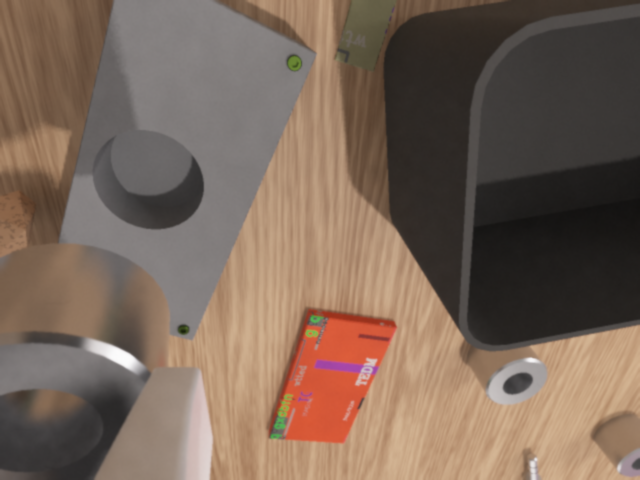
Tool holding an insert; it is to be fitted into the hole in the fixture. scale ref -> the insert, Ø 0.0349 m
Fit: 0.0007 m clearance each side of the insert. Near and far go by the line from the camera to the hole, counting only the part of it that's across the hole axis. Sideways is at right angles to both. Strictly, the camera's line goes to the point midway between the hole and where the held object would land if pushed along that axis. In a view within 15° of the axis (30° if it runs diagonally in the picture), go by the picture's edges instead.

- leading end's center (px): (73, 323)
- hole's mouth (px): (149, 182)
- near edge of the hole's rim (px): (175, 140)
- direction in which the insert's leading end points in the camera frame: [-0.28, -0.46, 0.84]
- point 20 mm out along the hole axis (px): (134, 207)
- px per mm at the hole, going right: 3.1
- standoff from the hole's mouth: 73.4 mm
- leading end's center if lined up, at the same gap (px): (62, 324)
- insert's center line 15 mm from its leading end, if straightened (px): (36, 385)
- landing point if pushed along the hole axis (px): (155, 182)

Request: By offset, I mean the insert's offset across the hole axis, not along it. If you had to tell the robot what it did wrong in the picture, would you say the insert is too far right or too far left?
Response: I'd say it's too far right.

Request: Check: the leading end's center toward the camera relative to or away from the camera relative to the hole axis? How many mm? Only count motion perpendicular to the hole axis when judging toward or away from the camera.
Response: 1.2 mm toward

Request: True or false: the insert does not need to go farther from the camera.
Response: False
